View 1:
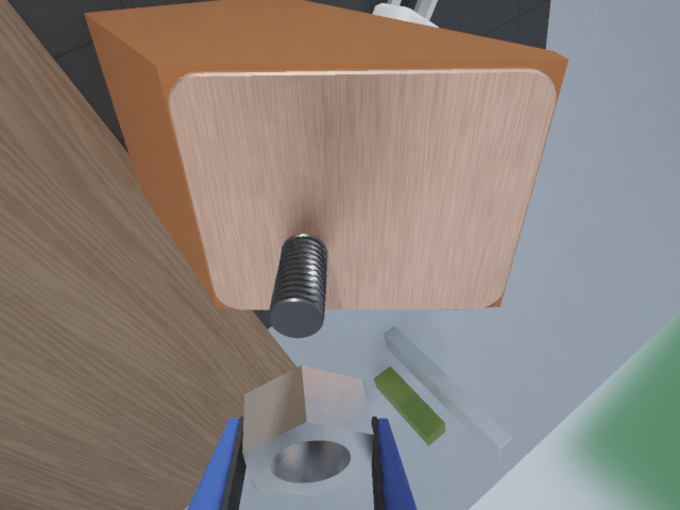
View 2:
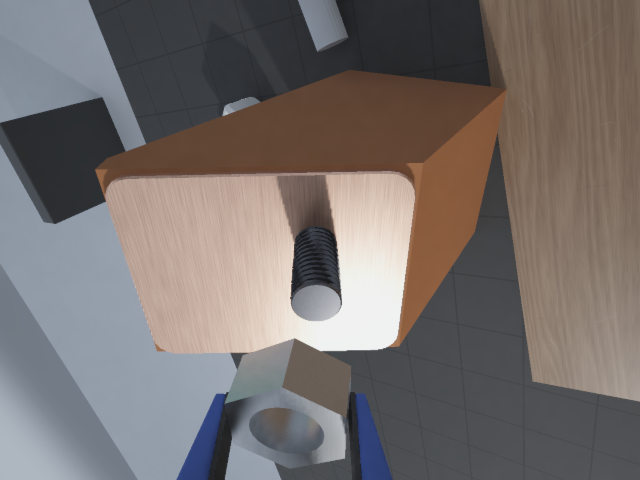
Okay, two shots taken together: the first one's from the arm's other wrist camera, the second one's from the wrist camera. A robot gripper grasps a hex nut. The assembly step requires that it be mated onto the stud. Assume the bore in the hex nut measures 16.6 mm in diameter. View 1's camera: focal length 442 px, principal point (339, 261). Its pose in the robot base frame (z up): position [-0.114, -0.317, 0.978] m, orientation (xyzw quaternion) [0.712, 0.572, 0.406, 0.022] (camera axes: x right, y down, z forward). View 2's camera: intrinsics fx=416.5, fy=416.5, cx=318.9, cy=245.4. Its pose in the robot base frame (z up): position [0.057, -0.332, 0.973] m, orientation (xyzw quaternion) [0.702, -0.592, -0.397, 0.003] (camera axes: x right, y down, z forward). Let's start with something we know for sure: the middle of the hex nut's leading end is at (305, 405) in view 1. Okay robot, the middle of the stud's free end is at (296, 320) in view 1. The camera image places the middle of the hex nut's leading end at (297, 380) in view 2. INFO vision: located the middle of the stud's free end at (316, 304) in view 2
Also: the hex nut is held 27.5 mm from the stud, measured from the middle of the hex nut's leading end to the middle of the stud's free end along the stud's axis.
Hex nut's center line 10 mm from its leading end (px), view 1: (309, 446)
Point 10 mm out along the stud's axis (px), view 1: (292, 347)
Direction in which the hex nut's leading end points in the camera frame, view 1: [-0.14, -0.61, 0.78]
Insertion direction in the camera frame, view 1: [0.01, -0.60, 0.80]
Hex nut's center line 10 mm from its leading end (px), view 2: (289, 417)
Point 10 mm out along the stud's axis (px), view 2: (316, 328)
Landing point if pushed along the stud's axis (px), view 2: (300, 304)
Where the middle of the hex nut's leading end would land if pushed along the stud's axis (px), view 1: (313, 320)
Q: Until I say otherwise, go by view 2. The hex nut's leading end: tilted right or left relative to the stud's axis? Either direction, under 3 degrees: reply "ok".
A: Right
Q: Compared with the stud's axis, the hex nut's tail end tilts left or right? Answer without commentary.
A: Left
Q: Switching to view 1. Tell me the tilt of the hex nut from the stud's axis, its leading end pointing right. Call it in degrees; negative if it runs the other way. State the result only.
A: -9
